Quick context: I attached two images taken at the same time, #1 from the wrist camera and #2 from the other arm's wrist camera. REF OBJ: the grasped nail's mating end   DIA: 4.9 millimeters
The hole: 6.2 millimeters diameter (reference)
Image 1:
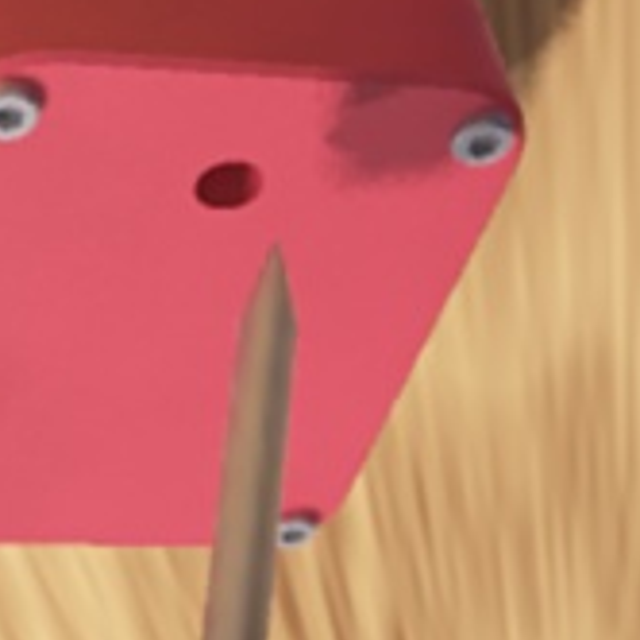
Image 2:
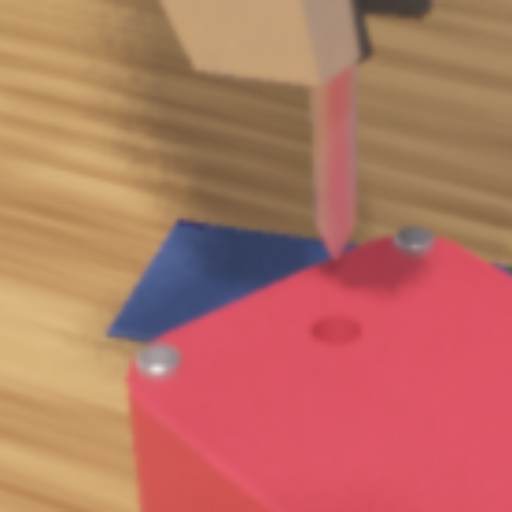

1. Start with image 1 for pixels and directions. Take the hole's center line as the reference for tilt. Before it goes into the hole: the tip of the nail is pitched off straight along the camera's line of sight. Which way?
Toward the lens

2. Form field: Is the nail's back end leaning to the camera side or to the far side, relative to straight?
The back end leans 9° to the far side.

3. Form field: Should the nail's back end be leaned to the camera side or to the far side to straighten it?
The back end should be leaned 9° to the camera side.

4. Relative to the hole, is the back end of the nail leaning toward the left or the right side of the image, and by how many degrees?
Toward the left side, 17 degrees

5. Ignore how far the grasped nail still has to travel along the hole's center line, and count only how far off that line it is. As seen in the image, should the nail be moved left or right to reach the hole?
Left

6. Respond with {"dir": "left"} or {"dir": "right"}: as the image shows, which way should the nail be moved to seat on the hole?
{"dir": "left"}

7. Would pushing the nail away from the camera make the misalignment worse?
No
